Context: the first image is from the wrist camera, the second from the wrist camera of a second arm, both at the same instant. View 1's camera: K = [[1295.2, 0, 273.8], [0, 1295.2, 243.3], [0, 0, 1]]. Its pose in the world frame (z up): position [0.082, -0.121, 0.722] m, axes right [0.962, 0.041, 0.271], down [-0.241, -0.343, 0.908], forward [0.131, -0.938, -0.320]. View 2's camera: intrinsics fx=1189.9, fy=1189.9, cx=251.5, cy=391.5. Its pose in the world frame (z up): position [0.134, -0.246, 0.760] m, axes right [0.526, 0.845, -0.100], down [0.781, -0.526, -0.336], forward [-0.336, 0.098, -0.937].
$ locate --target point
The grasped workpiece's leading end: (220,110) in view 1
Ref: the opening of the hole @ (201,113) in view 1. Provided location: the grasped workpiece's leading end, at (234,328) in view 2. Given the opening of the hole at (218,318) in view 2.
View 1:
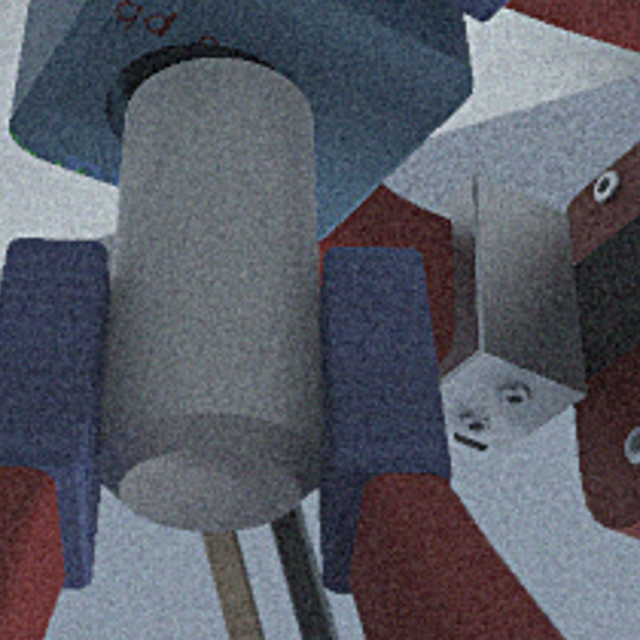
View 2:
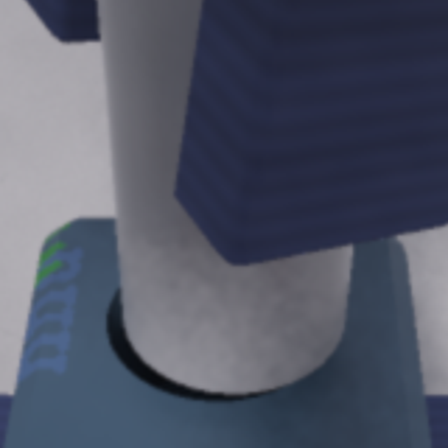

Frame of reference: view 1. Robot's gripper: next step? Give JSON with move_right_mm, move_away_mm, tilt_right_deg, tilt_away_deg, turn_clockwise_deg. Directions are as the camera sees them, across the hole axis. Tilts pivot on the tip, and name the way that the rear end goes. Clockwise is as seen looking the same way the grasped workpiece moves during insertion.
{"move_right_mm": -1.8, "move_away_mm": 0.6, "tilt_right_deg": 0, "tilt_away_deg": 0, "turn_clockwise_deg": 0}
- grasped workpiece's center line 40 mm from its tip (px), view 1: (210,483)
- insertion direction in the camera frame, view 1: [-0.01, -0.79, 0.61]
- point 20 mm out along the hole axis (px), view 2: (217,118)
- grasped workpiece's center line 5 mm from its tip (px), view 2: (235,284)
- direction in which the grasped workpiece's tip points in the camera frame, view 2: [-0.02, 0.67, 0.74]
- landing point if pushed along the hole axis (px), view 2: (234,329)
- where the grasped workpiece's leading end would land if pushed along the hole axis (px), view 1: (220,109)
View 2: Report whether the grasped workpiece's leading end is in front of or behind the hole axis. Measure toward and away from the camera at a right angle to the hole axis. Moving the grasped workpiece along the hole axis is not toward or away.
in front
